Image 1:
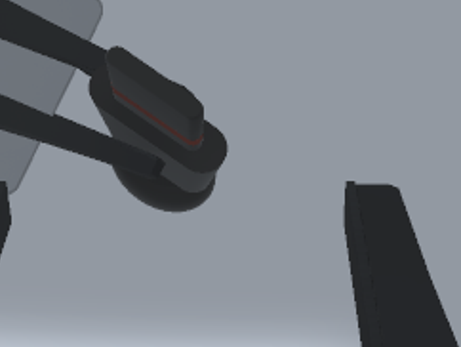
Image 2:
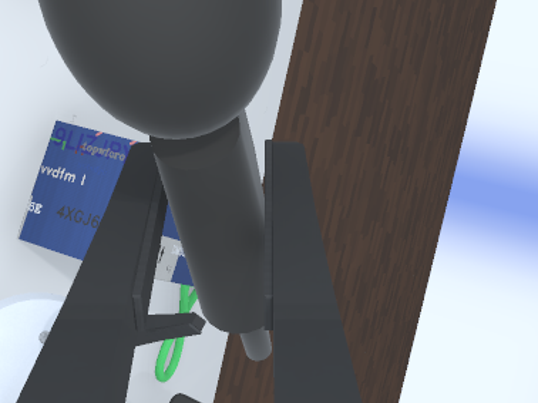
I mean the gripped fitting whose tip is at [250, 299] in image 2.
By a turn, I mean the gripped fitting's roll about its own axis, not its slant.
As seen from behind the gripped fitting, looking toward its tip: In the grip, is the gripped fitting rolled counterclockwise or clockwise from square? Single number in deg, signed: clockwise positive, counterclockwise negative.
-10

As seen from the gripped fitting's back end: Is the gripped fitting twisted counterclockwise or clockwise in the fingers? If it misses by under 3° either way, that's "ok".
Counterclockwise

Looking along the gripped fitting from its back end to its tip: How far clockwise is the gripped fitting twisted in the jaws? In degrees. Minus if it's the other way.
-10

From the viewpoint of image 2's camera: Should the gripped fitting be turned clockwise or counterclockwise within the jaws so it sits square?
Clockwise
